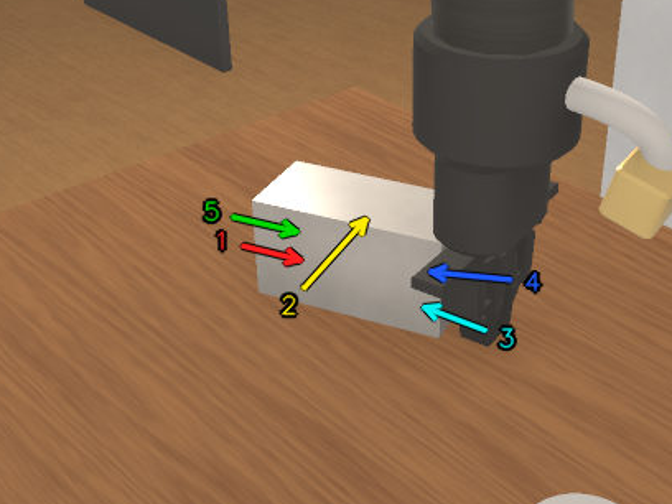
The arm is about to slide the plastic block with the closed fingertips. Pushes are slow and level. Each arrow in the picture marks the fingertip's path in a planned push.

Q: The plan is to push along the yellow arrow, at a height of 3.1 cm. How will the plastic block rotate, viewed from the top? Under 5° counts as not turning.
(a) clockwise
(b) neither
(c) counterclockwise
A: a
